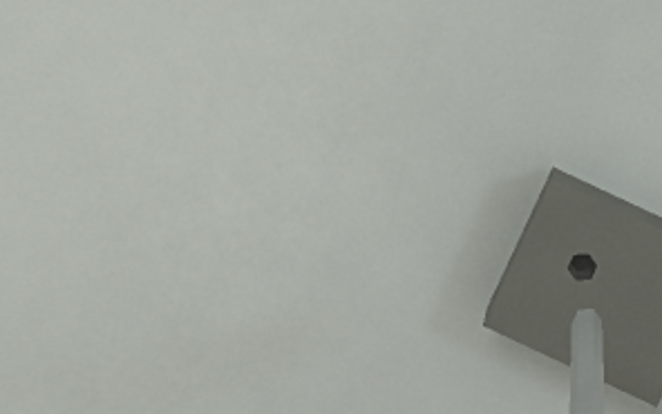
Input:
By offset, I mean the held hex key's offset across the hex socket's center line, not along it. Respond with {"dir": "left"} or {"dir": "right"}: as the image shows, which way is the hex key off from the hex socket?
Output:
{"dir": "right"}
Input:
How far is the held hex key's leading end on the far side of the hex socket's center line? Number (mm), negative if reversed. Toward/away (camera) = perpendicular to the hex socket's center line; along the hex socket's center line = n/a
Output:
0.1
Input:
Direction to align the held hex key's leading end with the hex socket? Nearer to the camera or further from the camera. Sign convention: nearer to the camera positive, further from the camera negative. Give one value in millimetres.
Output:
0.1
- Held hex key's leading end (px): (586, 321)
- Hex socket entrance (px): (582, 267)
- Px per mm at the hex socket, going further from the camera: 6.0
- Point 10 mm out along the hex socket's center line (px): (582, 286)
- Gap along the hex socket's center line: 26.0 mm
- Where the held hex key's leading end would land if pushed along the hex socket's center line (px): (586, 267)
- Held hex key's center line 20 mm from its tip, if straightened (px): (587, 373)
